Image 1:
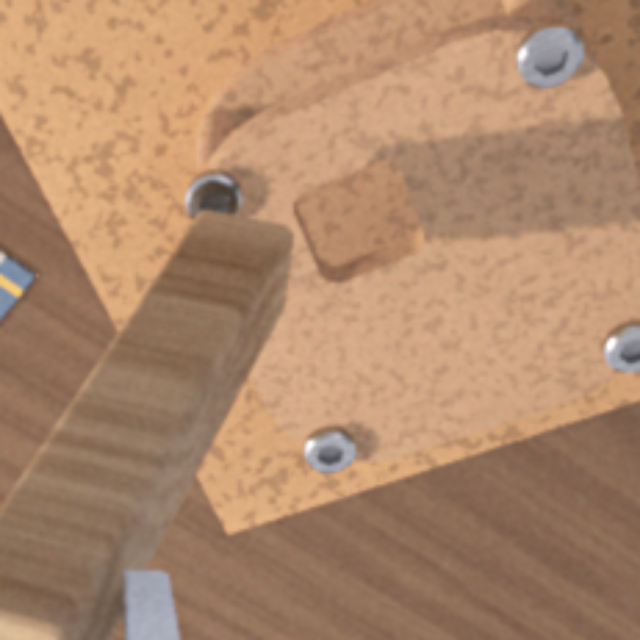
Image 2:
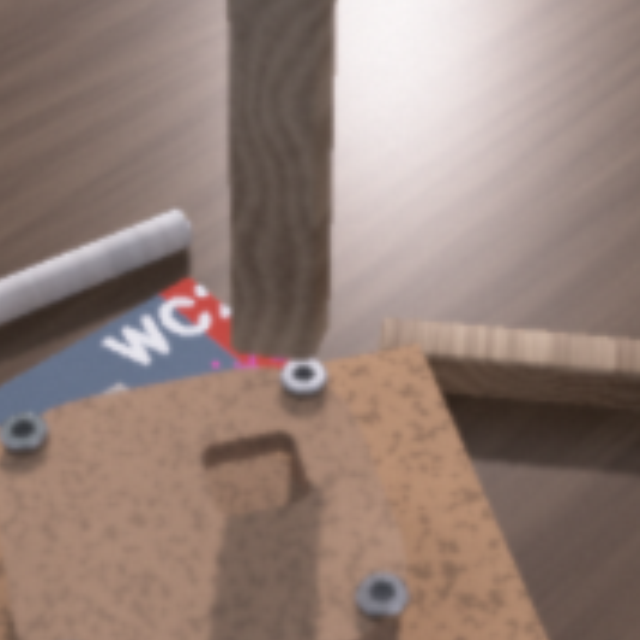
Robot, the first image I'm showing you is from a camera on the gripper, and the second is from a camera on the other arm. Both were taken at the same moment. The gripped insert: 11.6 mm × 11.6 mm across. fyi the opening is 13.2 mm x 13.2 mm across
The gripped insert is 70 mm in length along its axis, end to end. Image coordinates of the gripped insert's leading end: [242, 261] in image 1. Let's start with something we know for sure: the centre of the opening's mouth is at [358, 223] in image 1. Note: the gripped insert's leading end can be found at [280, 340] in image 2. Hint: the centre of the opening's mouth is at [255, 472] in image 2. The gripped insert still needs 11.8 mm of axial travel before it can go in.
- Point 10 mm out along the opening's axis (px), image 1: [363, 263]
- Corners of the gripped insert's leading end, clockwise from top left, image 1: [202, 211], [291, 228], [281, 309], [196, 292]
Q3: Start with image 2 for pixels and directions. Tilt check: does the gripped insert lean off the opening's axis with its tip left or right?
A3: Left
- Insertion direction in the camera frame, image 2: [-0.02, 0.69, 0.72]
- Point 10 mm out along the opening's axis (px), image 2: [252, 422]
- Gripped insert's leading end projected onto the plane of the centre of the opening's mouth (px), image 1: [242, 214]
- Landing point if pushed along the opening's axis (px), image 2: [283, 399]
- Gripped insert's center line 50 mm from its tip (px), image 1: [87, 520]
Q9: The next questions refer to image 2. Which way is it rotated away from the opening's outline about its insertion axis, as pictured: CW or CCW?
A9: CW
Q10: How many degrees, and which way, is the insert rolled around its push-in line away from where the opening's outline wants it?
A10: 28° clockwise.
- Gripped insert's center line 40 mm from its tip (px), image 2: [282, 56]
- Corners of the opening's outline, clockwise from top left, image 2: [197, 446], [290, 428], [314, 498], [218, 519]
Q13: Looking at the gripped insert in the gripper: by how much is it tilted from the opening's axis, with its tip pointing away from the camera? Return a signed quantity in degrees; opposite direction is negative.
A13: -16
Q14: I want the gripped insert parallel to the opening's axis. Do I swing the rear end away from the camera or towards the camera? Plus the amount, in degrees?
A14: Towards, 16°
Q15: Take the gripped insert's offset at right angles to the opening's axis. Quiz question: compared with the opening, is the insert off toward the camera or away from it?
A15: Away from it
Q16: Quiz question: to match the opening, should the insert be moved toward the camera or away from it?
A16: Toward it
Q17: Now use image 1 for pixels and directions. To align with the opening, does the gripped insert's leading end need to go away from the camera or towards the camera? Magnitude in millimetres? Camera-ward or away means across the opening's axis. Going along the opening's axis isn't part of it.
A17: Away, 3 mm
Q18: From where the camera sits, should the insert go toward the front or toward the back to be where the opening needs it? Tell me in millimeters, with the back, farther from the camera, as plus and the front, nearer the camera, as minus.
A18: +3 mm
